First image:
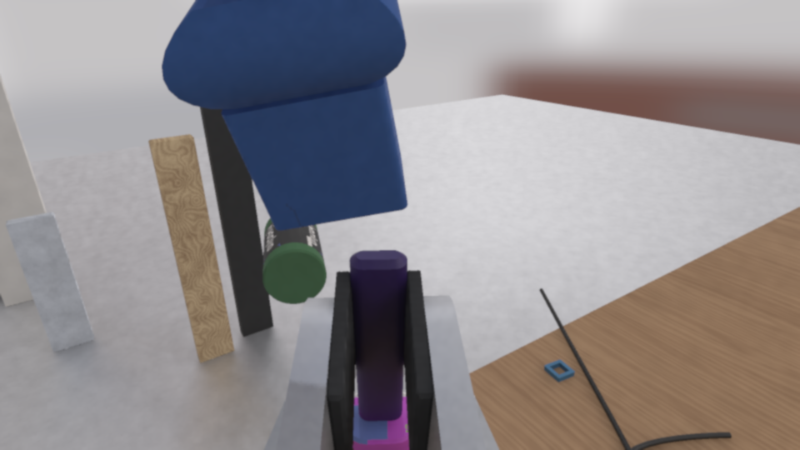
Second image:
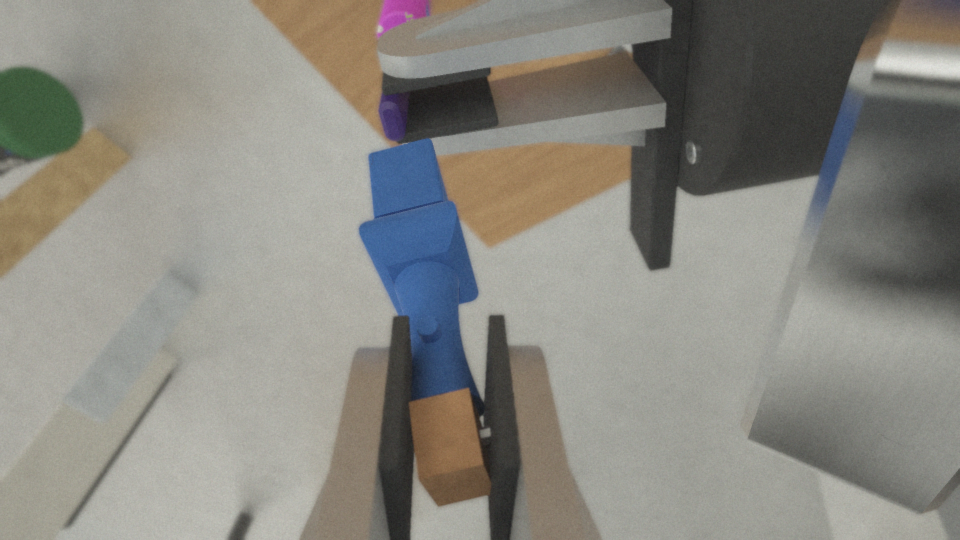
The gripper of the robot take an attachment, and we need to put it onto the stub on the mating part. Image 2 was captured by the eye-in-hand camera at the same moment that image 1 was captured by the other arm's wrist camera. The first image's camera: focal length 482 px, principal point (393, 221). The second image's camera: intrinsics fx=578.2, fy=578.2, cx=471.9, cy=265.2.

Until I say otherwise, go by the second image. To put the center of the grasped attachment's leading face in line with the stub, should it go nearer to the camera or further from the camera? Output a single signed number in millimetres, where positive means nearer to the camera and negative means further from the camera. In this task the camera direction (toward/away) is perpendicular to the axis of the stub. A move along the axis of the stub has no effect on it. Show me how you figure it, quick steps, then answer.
The second image: leading end at (410, 178), stub at (391, 124)
The first image: leading end at (341, 191), stub at (378, 254)
Let g be the gap along the axis, d the offset away from the second image's camera, and s the offset to the right in the second image
s ≈ 4.6 mm
In the second image it looks 8.8 mm out along the axis: 0.46 g + 0.89 d - 0.04 s = 8.8
In the first image it looks 8.0 mm out along the axis: 0.76 g + 0.22 d - 0.62 s = 8.0
Solving: g = 13.4 mm, d = 3.2 mm
Final answer: 3.2
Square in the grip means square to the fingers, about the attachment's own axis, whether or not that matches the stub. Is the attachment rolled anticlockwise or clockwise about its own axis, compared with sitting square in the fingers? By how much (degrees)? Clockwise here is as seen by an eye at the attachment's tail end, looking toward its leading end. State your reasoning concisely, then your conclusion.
Across its leading end, its midline runs from (379, 185) to (440, 170)
Square in the fingers, that would run from (378, 181) to (441, 175)
So it's rolled about 11° anticlockwise
Final answer: Anticlockwise, 11 degrees
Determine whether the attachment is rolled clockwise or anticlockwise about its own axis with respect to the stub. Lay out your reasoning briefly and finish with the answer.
Across its leading end, its midline runs from (379, 185) to (440, 170)
Matched to the stub, that would run from (379, 185) to (440, 171)
So it's rolled about 2° anticlockwise
Final answer: Anticlockwise
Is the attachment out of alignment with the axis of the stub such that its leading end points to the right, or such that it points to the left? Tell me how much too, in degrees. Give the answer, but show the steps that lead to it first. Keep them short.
Leading end at (410, 178)
50 mm back along its center line: (451, 437)
If it were straight, that would be at (390, 409)
The difference has a component of 66.9 px to the right
At about 8.22 px/mm, that's 66.9 / 8.22 = 8.1 mm
Its tail end leans asin(8.1 / 50) = 9° that way, so its leading end points to the left
Final answer: Left, 9 degrees
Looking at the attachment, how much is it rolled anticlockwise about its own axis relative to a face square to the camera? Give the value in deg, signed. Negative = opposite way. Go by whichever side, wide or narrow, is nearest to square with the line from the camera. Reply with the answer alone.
8
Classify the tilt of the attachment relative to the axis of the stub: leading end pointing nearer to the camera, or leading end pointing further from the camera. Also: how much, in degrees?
Nearer, 8 degrees
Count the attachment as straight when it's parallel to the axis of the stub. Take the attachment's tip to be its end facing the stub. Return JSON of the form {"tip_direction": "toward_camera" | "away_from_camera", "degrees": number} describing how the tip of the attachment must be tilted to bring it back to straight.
{"tip_direction": "away_from_camera", "degrees": 8}
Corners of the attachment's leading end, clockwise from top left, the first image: (284, 174), (401, 153), (408, 210), (275, 233)
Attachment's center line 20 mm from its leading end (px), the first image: (292, 34)
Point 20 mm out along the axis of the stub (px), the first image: (376, 130)
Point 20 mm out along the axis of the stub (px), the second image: (383, 179)
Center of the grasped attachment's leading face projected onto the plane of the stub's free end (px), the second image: (413, 141)
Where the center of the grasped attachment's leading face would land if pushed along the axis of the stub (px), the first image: (347, 270)
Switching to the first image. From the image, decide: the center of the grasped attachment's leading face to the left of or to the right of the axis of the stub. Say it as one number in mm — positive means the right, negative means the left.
-4.6
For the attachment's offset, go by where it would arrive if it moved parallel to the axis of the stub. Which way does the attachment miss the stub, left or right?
left
